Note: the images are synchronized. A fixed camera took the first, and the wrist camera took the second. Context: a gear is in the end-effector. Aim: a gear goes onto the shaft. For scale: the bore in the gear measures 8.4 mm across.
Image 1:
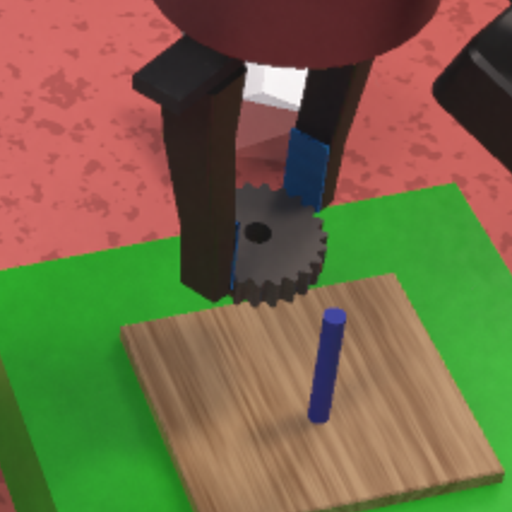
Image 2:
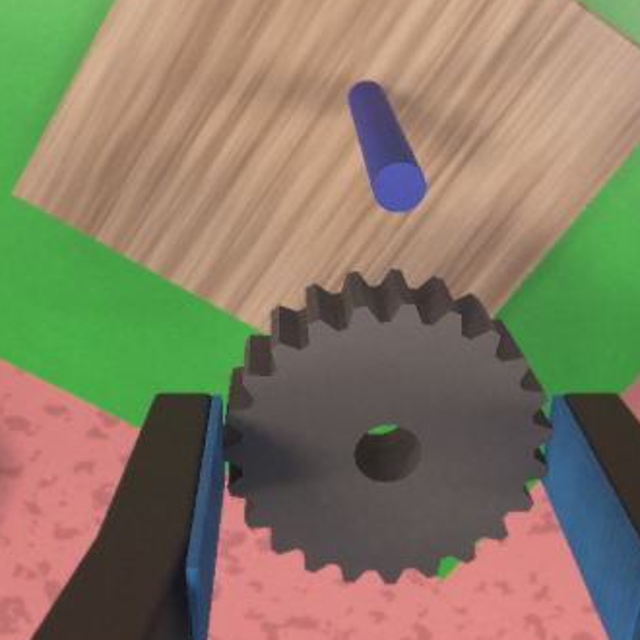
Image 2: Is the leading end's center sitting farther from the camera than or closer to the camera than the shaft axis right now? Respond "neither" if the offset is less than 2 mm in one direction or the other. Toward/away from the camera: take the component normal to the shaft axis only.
Farther
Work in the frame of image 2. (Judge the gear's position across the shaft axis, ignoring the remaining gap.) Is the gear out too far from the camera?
Yes
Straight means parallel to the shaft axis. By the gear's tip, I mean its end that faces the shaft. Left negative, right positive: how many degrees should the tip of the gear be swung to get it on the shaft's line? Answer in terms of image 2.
2°
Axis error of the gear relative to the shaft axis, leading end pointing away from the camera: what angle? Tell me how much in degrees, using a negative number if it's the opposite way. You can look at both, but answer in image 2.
3
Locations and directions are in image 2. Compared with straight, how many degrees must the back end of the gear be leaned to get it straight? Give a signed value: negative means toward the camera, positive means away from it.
+3°
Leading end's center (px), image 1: (253, 255)
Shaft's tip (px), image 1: (335, 315)
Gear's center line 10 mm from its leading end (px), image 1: (257, 233)
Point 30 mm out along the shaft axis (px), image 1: (346, 244)
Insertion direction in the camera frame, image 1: [0.06, 0.71, 0.70]
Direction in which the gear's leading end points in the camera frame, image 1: [0.04, 0.67, 0.74]
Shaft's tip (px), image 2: (399, 188)
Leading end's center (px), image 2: (377, 407)
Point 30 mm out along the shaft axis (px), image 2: (443, 306)
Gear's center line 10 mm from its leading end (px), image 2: (387, 452)
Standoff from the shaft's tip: 2.4 mm
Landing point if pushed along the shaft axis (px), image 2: (375, 397)
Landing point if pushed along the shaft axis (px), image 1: (252, 260)
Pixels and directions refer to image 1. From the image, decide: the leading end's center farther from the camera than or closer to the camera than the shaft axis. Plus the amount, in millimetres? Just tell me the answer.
17.4 mm farther
